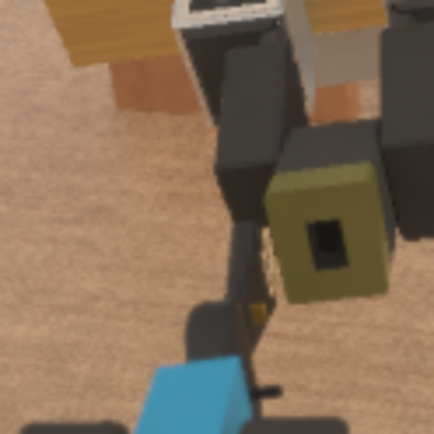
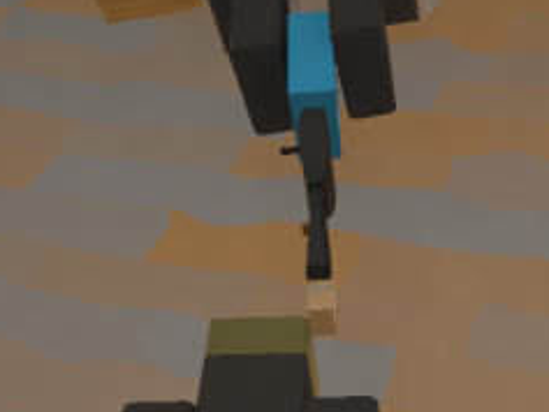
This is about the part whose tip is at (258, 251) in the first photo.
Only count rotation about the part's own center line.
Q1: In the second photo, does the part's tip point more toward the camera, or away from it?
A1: toward

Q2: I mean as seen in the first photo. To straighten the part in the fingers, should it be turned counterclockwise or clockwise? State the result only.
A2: clockwise

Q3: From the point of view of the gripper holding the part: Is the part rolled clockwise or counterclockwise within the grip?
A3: counterclockwise
